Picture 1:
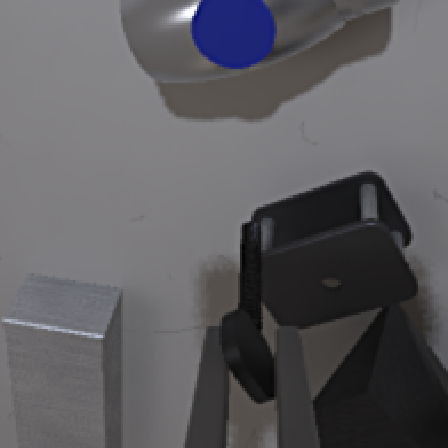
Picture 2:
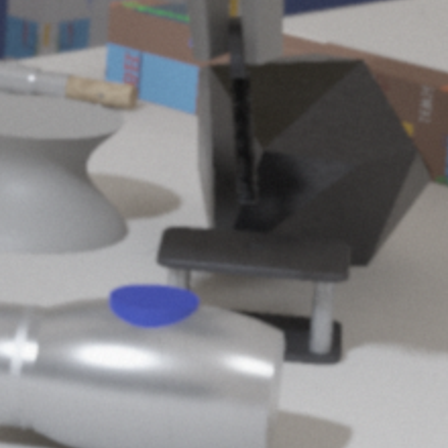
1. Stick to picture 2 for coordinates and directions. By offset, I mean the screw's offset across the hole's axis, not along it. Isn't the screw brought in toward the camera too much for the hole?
Yes
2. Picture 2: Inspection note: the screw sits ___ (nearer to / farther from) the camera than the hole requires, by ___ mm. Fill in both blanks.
Nearer to, 47 mm
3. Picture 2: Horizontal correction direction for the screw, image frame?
right
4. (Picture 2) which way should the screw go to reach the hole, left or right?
right
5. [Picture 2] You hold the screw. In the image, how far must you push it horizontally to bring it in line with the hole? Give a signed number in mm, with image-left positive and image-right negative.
-3 mm
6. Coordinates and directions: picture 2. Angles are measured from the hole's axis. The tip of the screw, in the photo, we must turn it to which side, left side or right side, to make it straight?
left
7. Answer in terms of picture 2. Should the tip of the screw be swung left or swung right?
It should be swung left.
